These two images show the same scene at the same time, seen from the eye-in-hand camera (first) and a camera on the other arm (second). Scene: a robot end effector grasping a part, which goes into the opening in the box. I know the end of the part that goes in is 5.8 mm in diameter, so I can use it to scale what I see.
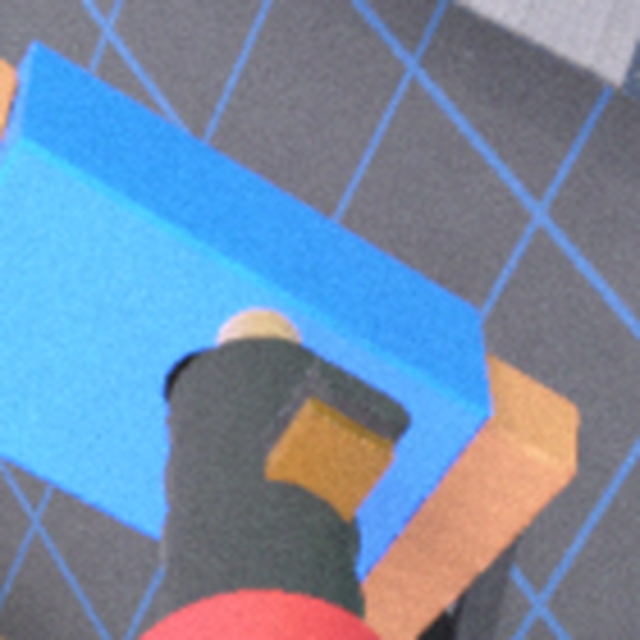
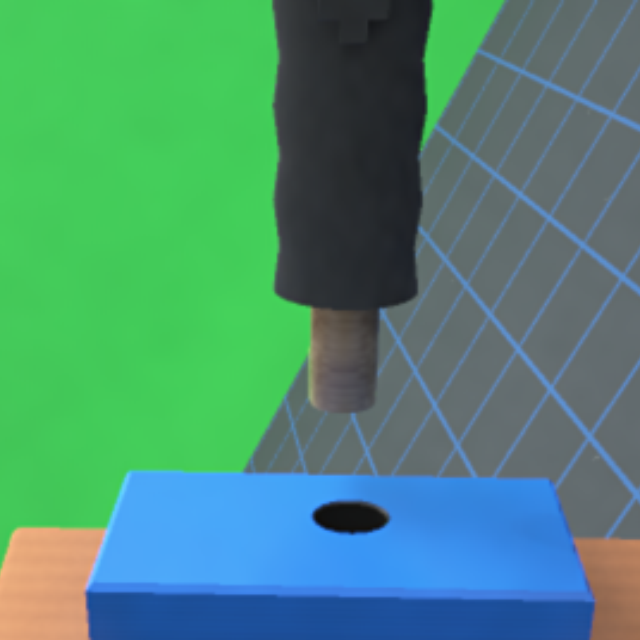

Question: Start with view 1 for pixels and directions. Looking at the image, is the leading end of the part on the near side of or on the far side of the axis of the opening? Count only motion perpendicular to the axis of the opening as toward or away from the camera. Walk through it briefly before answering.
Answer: View 1: tip at x=259, y=347, opening at x=209, y=391
View 2: tip at x=342, y=401, opening at x=351, y=516
Let g be the gap along the axis, d the offset away from view 1's camera, and s the offset to the right in view 1
s ≈ 3.4 mm
In view 1 it looks -2.9 mm out along the axis: 0.48 g + 0.88 d - 0.02 s = -2.9
In view 2 it looks 9.8 mm out along the axis: 0.9 g - 0.37 d + 0.24 s = 9.8
Solving: g = 7.1 mm, d = -7.1 mm
Answer: Near side
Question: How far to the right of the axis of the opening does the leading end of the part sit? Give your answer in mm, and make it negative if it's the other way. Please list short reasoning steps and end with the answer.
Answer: Tip at x=259, y=347, opening at x=209, y=391
Gap along the axis ≈ 7.1 mm
Pushed straight in, it lands at x=258, y=296
Its miss has a component of 48.8 px right
Scale that way ≈ 14.42 px/mm
Offset = 48.8 / 14.42 = 3.4 mm
Answer: 3.4
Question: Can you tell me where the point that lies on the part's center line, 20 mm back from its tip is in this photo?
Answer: x=260, y=508
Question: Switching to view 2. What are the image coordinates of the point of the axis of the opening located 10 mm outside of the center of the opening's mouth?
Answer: x=354, y=403
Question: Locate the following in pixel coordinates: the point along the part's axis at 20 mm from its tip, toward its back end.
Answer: x=348, y=161
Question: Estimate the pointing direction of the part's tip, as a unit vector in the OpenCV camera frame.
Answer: [-0.01, 0.88, 0.48]
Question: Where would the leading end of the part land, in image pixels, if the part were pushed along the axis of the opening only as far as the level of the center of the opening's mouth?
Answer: x=340, y=477
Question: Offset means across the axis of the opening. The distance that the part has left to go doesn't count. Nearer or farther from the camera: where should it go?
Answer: nearer
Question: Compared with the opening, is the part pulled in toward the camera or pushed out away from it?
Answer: Pushed out
